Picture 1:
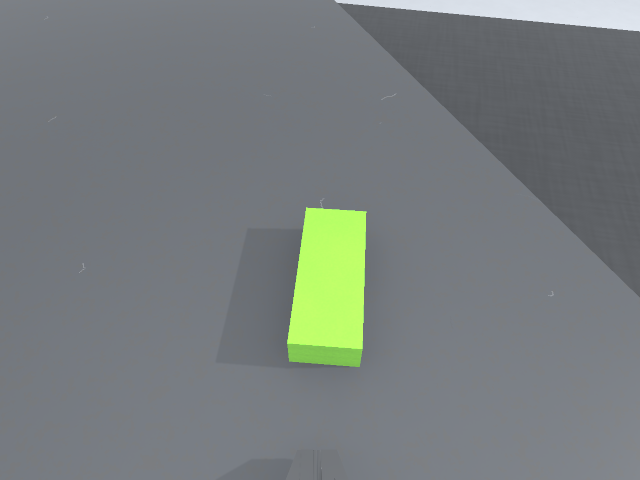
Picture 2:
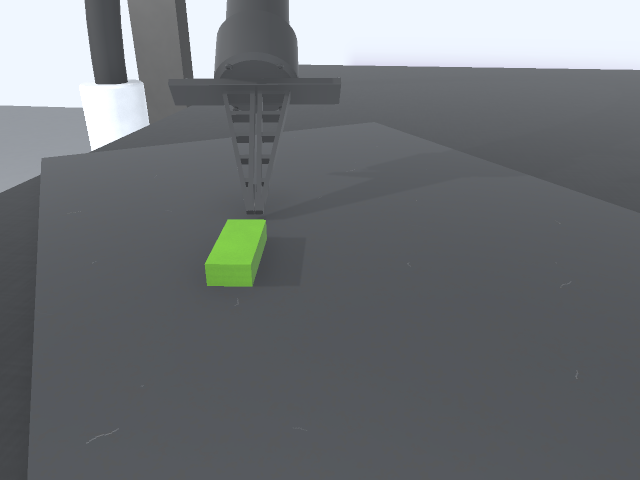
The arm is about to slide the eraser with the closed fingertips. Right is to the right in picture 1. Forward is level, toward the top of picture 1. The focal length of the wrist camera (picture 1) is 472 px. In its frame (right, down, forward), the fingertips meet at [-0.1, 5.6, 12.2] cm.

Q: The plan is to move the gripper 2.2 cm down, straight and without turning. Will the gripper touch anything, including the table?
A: Yes

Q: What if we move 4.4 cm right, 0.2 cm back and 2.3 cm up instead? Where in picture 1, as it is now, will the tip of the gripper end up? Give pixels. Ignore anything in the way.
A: [520, 438]

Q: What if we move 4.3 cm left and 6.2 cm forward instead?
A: [192, 263]

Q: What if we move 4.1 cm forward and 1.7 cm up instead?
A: [317, 287]

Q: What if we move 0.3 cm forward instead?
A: [317, 444]
